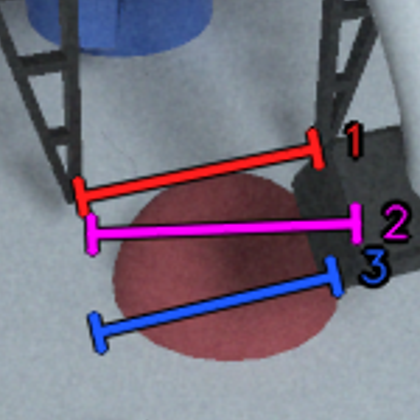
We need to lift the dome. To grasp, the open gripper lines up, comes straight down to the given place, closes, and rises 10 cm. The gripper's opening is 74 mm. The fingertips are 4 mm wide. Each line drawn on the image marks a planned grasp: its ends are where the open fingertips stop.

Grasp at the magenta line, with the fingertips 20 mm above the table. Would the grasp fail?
Yes
